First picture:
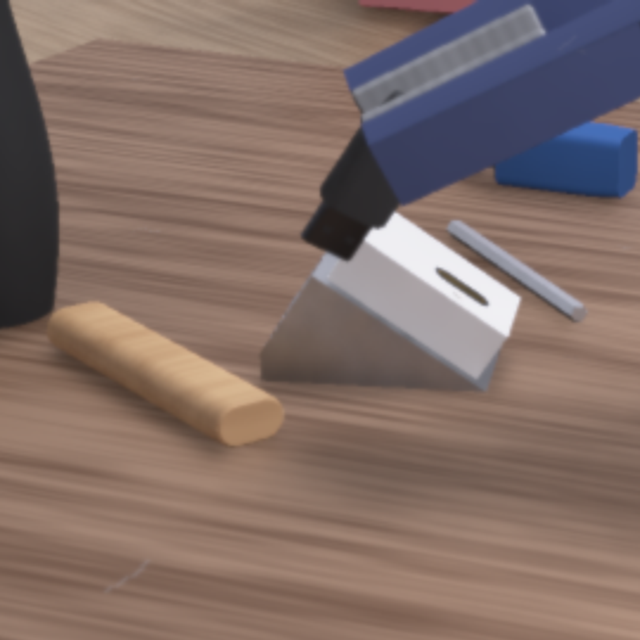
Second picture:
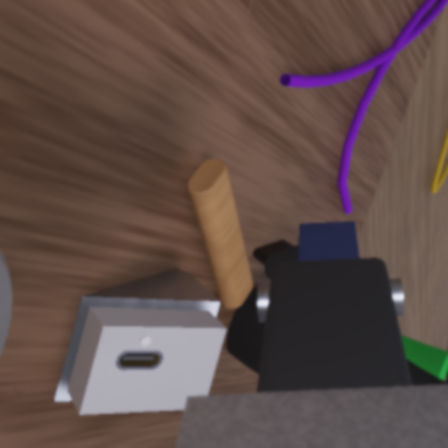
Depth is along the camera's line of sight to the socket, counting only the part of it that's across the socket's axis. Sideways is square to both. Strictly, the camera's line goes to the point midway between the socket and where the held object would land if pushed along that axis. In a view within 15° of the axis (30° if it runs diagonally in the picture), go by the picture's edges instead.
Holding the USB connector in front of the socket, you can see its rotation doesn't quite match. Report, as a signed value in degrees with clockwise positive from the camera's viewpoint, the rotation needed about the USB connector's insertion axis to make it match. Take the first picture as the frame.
+22 degrees
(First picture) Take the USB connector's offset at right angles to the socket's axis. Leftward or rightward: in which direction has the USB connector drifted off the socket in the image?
Leftward
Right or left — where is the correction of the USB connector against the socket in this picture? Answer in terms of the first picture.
Right
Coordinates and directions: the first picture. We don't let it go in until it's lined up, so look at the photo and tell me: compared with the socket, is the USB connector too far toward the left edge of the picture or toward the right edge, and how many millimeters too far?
Toward the left edge, 19.6 mm
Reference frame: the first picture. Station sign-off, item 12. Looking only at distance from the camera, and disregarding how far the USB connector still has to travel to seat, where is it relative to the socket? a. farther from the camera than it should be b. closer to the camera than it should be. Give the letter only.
b
